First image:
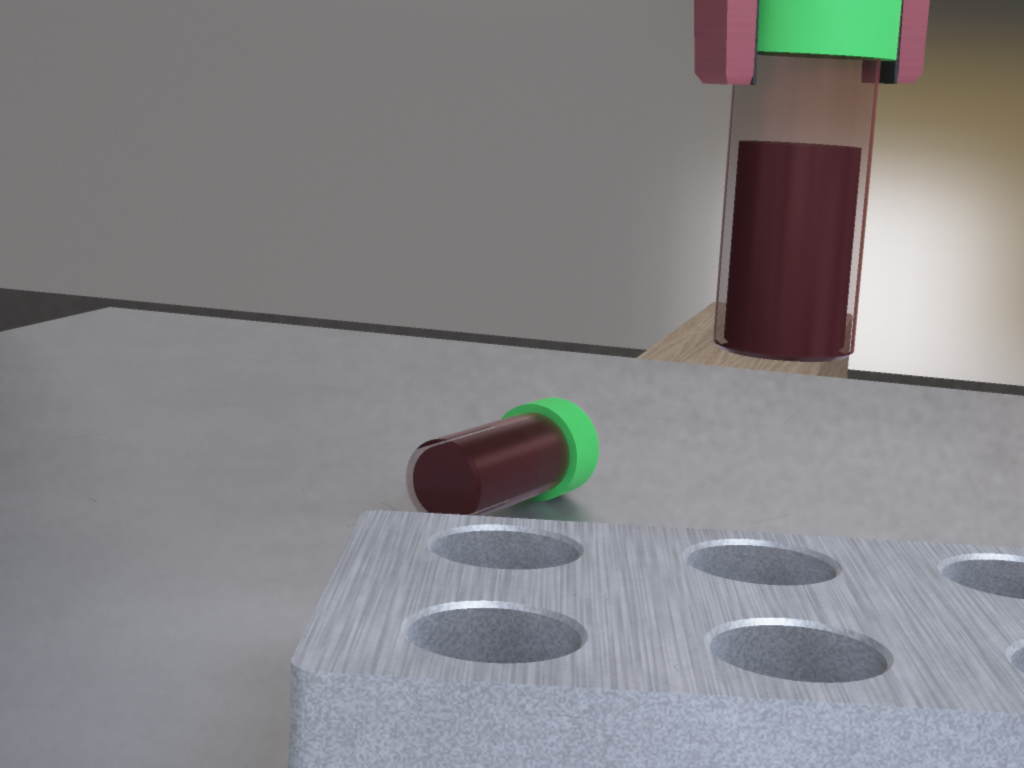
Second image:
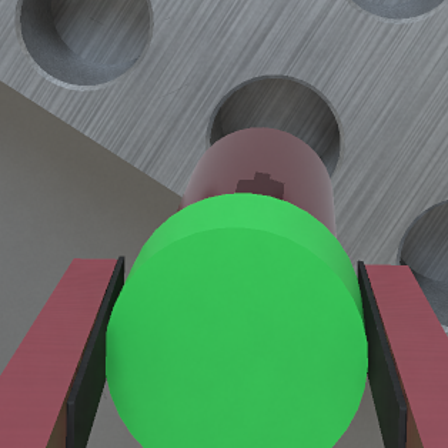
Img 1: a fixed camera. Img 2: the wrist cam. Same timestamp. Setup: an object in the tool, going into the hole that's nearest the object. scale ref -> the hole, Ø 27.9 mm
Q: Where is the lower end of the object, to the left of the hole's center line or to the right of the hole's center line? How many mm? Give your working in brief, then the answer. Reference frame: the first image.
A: Tip at (782, 350), hole at (761, 561)
Gap along the axis ≈ 39.9 mm
Pushed straight in, it lands at (765, 559)
Its miss has a component of 3.4 px to the right
Scale that way ≈ 5.38 px/mm
Offset = 3.4 / 5.38 = 0.6 mm
Answer: Right, 0.6 mm
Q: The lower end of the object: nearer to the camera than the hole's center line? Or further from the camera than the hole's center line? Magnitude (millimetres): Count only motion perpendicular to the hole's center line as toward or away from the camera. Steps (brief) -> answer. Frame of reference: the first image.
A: The first image: tip at (782, 350), hole at (761, 561)
The second image: tip at (260, 198), hole at (275, 144)
Let g be the gap along the axis, d the offset away from the first image's camera, and s the offset to the right in the first image
s ≈ 0.6 mm
In the first image it looks 38.7 mm out along the axis: 0.96 g + 0.28 d = 38.7
In the second image it looks 9.7 mm out along the axis: 0.22 g + 0.81 d - 0.54 s = 9.7
Solving: g = 39.9 mm, d = 1.5 mm
Answer: Further, 1.5 mm
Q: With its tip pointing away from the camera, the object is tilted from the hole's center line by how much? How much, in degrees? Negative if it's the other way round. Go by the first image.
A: 0
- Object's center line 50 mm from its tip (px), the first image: (805, 74)
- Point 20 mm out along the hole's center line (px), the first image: (770, 457)
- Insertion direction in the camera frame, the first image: [-0.05, 0.98, 0.18]
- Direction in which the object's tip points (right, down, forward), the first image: [-0.05, 0.98, 0.18]
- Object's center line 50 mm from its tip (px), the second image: (244, 301)
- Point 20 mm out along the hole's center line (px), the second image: (271, 167)
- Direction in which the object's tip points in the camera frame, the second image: [0.03, -0.05, 1.00]
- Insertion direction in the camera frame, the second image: [0.03, -0.05, 1.00]
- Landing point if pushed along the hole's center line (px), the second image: (268, 146)
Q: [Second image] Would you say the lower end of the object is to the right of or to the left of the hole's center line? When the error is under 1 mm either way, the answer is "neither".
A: Left
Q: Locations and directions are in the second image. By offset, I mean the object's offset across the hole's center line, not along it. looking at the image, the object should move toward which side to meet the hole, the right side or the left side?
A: the right side
